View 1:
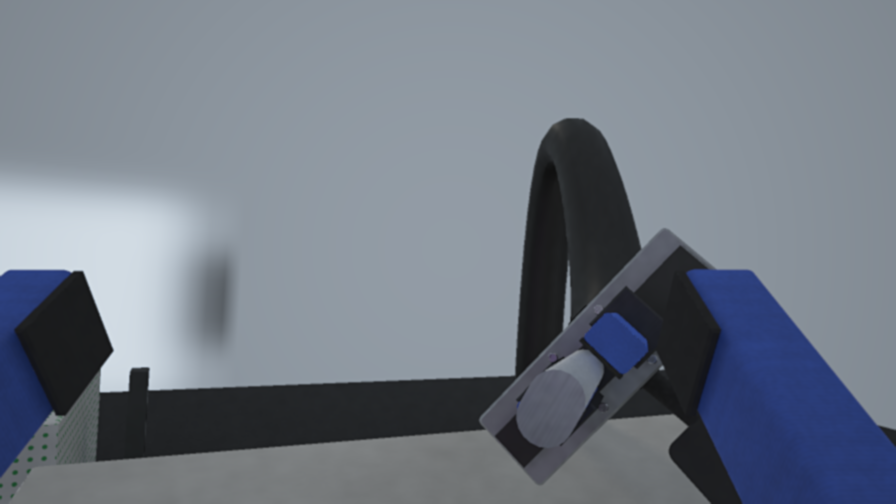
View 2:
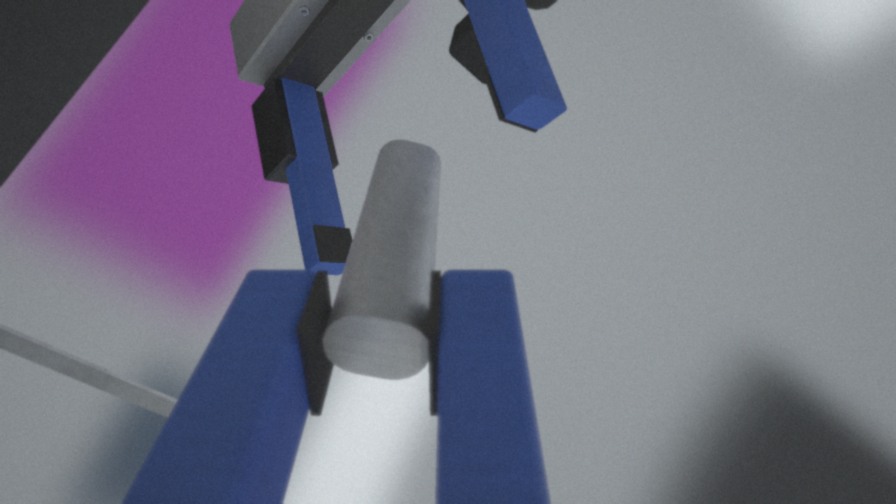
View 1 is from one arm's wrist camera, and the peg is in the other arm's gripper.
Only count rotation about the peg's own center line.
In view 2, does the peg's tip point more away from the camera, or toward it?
Away

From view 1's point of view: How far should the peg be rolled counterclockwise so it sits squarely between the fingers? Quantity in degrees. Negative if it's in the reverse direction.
-13.6

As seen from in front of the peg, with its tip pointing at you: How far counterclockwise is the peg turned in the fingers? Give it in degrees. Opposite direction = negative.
13.6

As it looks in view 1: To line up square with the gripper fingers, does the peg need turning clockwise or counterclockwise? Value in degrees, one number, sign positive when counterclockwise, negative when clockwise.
-13.6

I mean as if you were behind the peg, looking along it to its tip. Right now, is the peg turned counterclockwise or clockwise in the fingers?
Clockwise
